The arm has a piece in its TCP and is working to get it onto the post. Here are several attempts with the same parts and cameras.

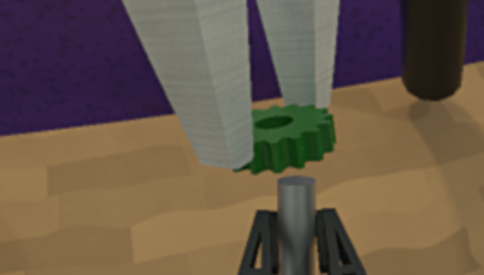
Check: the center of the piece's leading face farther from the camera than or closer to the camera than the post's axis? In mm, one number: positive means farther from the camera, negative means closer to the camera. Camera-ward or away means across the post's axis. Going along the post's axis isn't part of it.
3.4
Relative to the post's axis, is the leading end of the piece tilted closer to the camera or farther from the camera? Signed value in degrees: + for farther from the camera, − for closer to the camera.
8.8
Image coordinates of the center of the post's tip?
[296, 180]
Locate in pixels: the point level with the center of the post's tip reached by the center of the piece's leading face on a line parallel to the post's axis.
[278, 177]

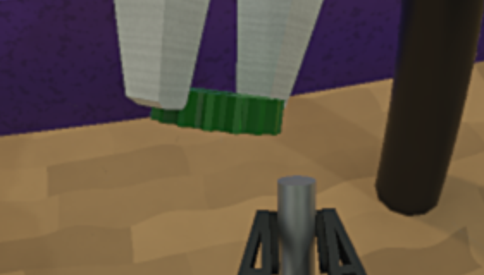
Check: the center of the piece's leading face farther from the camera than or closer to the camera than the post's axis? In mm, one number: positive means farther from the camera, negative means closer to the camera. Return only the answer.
-12.3
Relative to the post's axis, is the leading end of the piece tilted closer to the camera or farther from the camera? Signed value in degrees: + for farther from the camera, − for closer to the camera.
-5.5
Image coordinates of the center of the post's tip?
[296, 180]
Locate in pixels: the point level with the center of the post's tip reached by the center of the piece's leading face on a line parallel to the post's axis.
[217, 195]

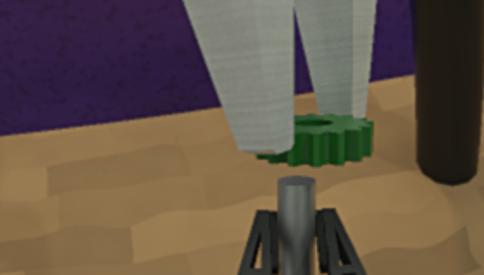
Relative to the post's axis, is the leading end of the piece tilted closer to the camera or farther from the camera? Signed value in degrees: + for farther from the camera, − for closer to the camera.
0.0
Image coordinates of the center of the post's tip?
[296, 180]
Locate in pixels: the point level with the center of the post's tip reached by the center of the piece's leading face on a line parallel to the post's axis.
[313, 180]

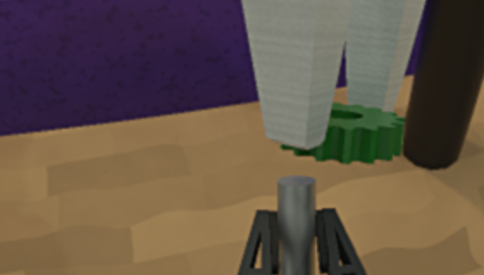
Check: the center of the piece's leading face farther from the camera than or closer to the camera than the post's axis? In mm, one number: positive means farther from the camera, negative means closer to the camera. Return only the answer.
-6.8
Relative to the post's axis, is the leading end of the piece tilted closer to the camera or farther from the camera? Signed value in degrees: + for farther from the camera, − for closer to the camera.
2.9
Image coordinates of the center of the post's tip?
[296, 180]
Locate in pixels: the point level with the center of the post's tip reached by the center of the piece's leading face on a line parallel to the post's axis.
[339, 187]

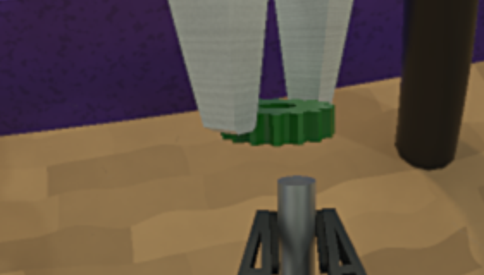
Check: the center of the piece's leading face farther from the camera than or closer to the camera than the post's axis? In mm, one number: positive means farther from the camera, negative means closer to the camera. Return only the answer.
7.9
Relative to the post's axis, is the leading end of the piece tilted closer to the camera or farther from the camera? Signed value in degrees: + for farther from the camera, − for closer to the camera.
0.0
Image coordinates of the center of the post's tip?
[296, 180]
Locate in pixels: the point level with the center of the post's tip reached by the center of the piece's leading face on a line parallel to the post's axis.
[278, 173]
